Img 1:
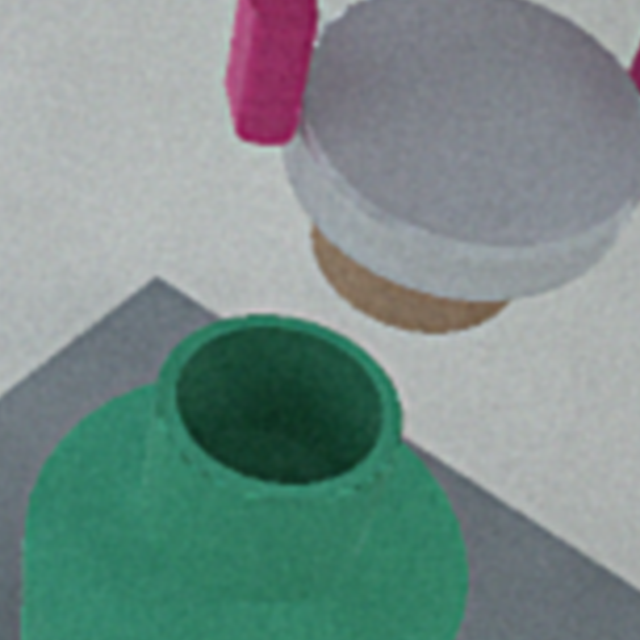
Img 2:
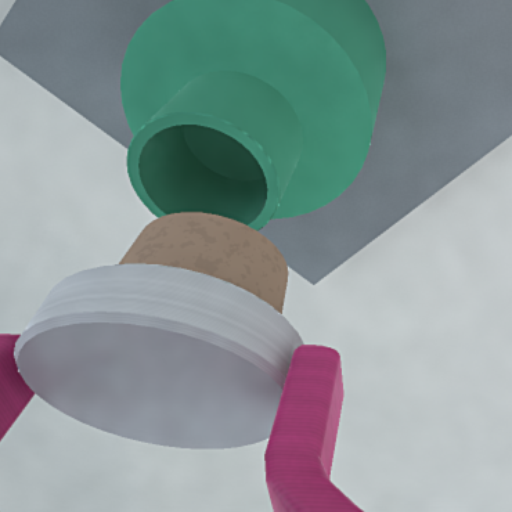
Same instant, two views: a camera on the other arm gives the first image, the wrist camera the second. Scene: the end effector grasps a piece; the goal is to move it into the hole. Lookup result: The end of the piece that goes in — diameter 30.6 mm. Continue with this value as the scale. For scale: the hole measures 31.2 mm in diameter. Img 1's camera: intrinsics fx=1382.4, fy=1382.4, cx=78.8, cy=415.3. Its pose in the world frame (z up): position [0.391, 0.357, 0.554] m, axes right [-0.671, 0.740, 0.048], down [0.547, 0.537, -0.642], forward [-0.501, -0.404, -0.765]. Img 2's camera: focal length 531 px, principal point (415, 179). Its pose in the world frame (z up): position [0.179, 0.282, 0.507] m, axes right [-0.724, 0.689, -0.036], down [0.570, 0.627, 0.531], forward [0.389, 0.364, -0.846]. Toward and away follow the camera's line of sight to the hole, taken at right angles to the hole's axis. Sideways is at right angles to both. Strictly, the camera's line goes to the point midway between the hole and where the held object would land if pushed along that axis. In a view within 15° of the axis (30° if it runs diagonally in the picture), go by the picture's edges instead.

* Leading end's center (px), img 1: (417, 244)
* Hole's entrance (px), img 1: (279, 401)
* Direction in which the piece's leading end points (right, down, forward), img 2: [0.04, -0.67, 0.74]
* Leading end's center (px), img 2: (214, 264)

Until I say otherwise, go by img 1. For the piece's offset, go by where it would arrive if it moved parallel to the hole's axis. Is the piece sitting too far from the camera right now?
Yes

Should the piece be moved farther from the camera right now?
No

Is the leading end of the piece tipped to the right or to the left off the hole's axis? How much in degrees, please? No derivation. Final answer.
3° left

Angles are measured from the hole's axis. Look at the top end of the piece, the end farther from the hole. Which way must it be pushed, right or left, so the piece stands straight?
Left
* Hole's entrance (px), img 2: (203, 181)

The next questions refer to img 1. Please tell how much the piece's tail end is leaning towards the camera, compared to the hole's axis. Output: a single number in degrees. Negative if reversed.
9

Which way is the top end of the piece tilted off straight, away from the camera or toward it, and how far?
Toward the camera, 9 degrees
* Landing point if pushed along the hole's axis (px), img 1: (369, 394)
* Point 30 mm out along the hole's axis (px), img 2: (146, 263)
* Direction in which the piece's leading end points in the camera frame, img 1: [-0.05, 0.50, 0.86]
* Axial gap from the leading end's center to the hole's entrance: 31 mm
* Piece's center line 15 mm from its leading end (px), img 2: (186, 332)
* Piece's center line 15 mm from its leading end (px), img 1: (448, 170)
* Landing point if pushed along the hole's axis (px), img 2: (259, 180)
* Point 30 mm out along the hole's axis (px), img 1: (315, 254)

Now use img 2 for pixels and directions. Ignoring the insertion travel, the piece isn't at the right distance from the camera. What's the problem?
It's too close to the camera.

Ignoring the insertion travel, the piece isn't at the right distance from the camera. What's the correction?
Move it farther from the camera.

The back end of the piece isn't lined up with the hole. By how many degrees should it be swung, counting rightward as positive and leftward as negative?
-5°

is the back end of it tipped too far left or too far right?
right

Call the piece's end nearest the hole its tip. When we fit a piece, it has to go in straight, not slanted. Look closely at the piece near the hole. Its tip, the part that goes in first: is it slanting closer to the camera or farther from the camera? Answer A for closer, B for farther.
A

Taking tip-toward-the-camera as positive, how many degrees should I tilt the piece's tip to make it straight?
-8 degrees
